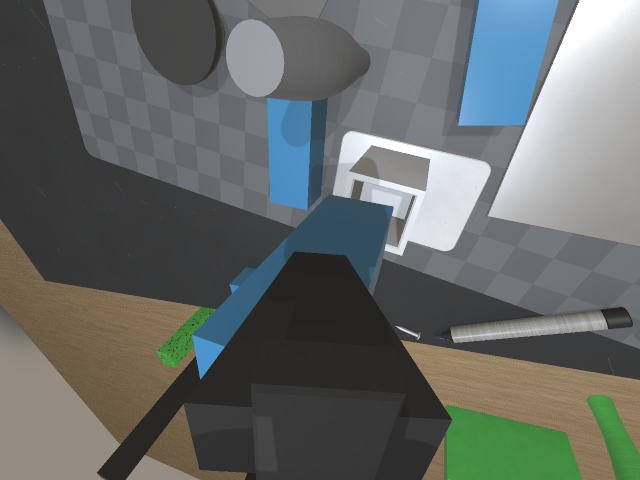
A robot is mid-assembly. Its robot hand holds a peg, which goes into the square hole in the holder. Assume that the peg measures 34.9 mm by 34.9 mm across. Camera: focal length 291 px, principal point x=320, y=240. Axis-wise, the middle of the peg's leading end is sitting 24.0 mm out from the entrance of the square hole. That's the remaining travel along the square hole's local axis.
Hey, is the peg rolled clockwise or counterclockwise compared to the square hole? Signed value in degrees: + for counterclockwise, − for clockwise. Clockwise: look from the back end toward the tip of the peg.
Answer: 5
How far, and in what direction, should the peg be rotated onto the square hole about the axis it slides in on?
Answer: 5 degrees clockwise
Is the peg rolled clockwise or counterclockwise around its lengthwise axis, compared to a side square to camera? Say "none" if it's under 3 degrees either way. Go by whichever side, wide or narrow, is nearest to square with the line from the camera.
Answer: counterclockwise
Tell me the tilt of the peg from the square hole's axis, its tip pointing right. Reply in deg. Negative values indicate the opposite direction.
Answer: 0
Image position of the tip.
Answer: x=355, y=229
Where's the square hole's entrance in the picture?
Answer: x=376, y=215
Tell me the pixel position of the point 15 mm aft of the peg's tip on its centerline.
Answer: x=349, y=241
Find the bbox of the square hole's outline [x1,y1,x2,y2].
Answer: [343, 180, 415, 248]
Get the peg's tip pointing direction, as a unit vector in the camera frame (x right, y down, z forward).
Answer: [0.32, -0.43, 0.84]
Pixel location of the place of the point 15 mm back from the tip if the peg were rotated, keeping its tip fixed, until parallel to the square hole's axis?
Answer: x=348, y=243
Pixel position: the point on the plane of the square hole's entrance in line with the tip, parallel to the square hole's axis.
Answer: x=365, y=212
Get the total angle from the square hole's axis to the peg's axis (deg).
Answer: 4
